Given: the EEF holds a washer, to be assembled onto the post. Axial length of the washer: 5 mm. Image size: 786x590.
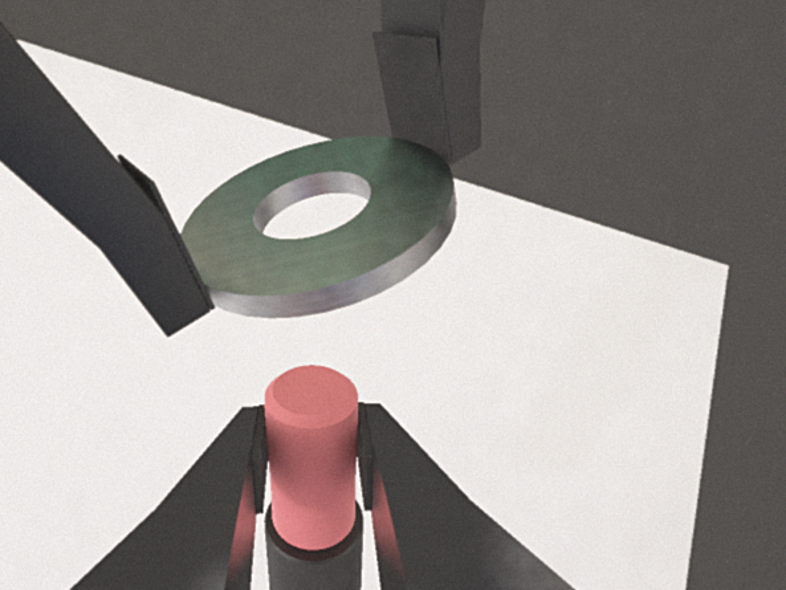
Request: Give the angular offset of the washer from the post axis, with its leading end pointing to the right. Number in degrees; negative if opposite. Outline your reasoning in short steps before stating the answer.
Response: Leading end at (317, 225)
10 mm back along its center line: (304, 181)
If it were straight, that would be at (317, 176)
The difference has a component of 12.9 px to the left
At about 5.32 px/mm, that's 12.9 / 5.32 = 2.4 mm
Its tail end leans asin(2.4 / 10) = 14° that way, so its leading end points to the right
=> +14

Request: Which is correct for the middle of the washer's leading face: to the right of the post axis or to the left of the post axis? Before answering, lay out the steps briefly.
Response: Leading end at (317, 225), post at (311, 388)
Gap along the axis ≈ 42.5 mm
Pushed straight on, it lands at (320, 394)
Its miss has a component of 8.9 px to the right
Scale that way ≈ 4.28 px/mm
Offset = 8.9 / 4.28 = 2.1 mm
=> right

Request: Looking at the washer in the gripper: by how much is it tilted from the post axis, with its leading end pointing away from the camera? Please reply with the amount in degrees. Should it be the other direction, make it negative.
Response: +9

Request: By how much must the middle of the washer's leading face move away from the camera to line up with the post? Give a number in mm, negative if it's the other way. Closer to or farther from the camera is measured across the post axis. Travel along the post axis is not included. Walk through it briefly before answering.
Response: Leading end at (317, 225), post at (311, 388)
Gap along the axis ≈ 42.5 mm
Pushed straight on, it lands at (320, 394)
Its miss has a component of 5.9 px nearer to the camera
Scale that way ≈ 2.79 px/mm
Offset = 5.9 / 2.79 = 2.1 mm
=> +2.1

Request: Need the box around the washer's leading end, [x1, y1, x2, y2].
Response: [188, 157, 456, 319]

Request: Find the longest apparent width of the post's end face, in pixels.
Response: 77 px

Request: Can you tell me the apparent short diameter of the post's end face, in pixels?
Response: 50 px

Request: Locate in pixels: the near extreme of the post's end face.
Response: (311, 415)

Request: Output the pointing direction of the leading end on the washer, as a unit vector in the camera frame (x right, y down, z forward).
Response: [0.25, 0.77, 0.58]
